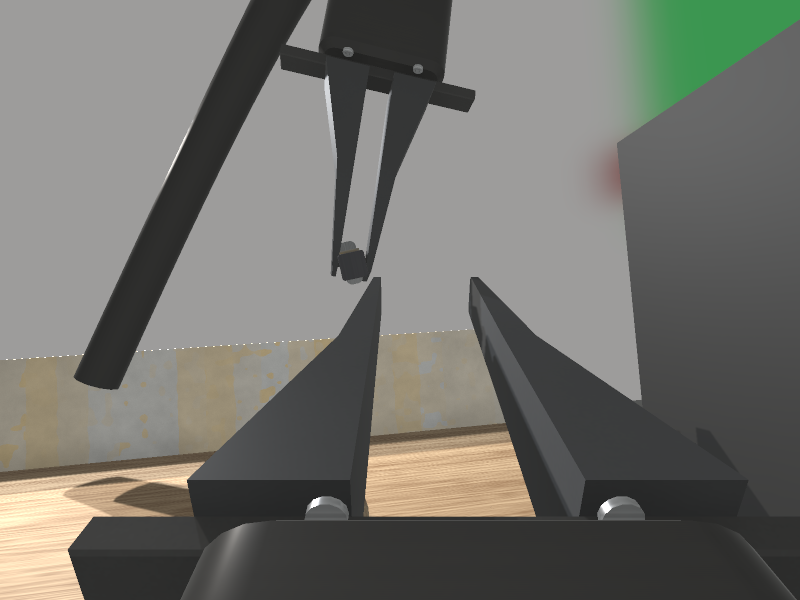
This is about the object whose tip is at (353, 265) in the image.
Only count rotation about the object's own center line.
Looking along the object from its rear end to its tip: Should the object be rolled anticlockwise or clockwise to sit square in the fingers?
anticlockwise
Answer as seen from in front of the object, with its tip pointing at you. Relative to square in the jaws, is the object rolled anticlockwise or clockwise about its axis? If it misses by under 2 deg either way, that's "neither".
anticlockwise
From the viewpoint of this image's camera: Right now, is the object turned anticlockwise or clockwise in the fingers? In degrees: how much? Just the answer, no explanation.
22 deg anticlockwise
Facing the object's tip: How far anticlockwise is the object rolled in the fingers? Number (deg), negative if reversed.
22
